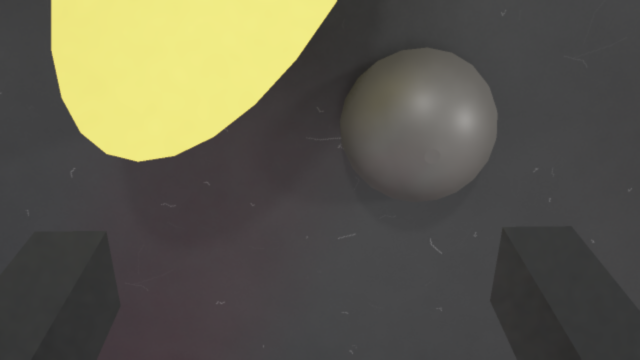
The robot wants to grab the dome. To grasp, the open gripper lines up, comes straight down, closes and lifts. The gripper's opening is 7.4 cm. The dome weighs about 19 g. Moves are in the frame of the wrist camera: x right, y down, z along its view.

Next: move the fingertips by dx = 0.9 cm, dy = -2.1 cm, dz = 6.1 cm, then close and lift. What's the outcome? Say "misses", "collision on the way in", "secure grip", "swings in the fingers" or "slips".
collision on the way in
